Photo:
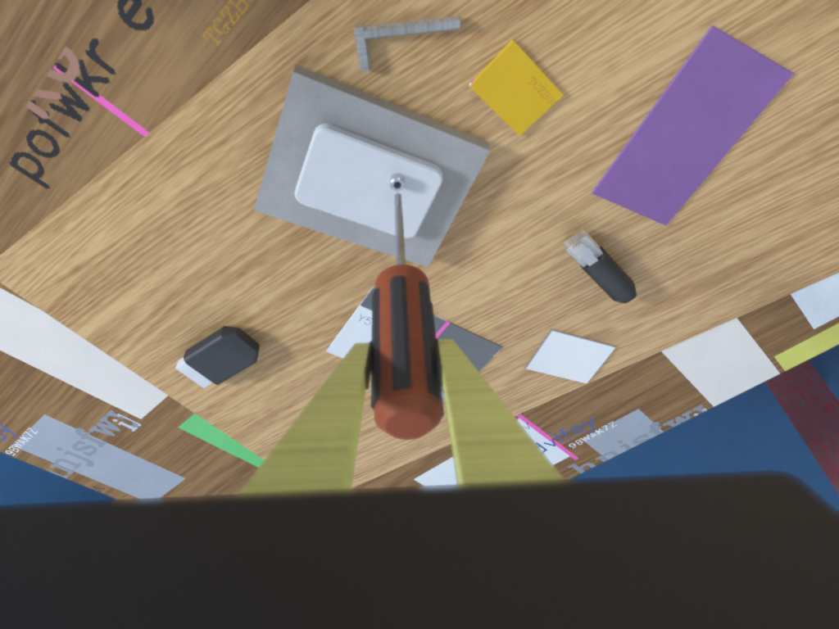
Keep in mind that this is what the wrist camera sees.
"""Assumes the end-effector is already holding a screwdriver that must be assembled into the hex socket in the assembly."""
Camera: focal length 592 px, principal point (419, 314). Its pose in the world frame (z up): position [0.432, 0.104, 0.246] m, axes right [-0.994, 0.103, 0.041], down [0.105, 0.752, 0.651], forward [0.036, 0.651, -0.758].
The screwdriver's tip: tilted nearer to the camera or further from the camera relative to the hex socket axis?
Nearer

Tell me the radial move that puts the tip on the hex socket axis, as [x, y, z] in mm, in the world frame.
[0.0, 0.1, 0.0]

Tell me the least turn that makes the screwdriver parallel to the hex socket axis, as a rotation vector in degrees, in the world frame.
[2, 0, 0]

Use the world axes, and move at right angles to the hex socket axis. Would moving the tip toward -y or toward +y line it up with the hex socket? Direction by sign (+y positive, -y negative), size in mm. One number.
0

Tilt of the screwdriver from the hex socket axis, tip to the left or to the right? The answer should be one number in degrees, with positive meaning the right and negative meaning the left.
-1

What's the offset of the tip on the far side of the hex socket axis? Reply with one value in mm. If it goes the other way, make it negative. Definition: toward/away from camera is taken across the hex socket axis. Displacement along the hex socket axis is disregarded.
0

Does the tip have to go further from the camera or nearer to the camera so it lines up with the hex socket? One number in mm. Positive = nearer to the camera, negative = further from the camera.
0

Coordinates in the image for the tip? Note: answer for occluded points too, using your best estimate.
(397, 196)

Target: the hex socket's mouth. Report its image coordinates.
(397, 185)

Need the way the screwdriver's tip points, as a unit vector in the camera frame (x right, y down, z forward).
[-0.05, -0.67, 0.74]

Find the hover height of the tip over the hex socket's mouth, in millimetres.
9 mm

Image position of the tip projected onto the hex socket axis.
(397, 196)
